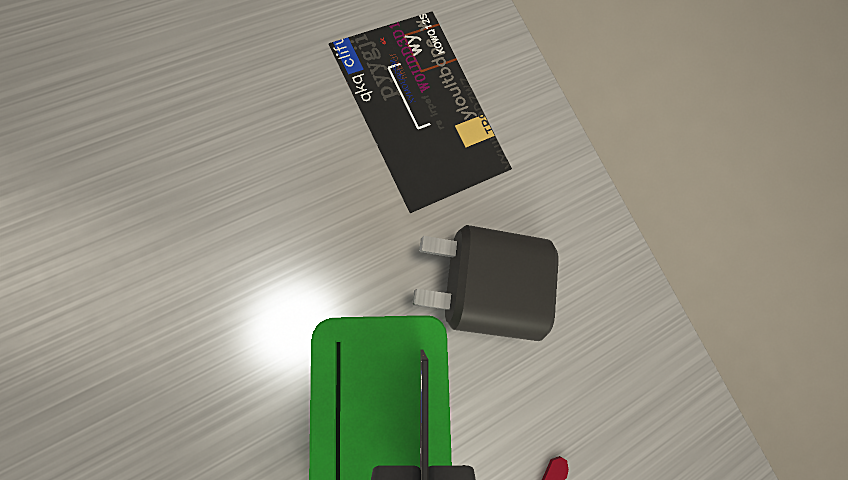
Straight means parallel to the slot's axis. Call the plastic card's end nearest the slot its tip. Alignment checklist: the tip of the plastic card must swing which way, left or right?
left

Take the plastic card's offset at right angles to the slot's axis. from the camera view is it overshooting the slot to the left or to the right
to the right

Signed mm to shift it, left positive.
25.4 mm

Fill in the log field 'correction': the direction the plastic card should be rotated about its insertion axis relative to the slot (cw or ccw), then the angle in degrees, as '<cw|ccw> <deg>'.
ccw 1.8

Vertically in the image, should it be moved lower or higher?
Higher

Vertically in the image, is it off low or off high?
Low
